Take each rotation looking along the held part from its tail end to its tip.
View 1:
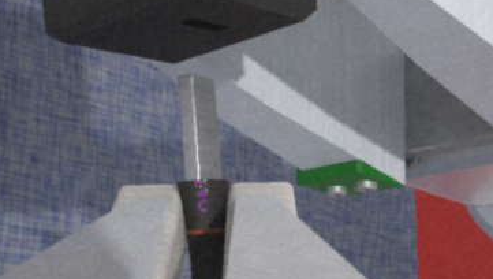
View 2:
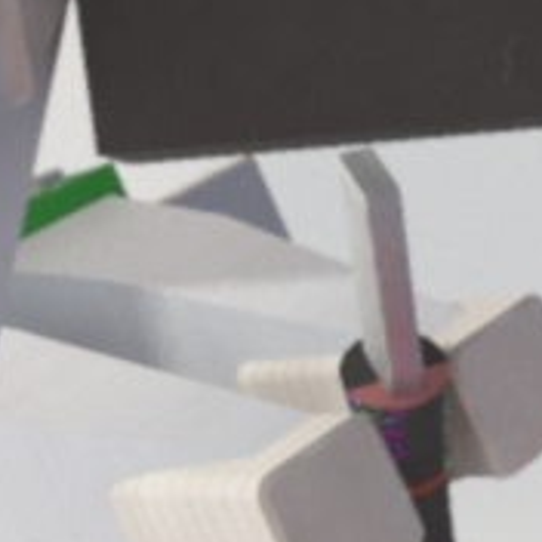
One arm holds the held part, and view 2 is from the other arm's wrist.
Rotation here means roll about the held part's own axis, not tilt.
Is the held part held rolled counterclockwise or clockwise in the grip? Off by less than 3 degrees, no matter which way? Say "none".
Counterclockwise
